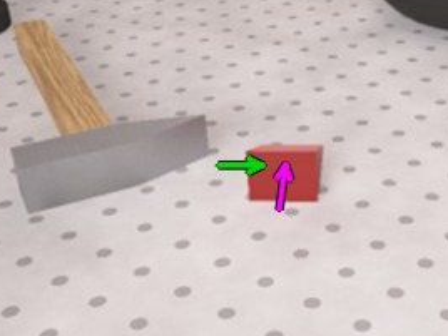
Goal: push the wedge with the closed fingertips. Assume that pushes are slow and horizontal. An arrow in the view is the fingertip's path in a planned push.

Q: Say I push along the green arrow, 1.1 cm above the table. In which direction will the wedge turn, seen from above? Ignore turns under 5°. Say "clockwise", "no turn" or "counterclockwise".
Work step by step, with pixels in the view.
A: The push goes from (219, 165) to (262, 165).
In the view, it goes mostly right.
The center of mass is at (286, 165).
The push's line passes through the center of mass.
Pushing right, through the center of mass, slides it with almost no turn.
Answer: no turn
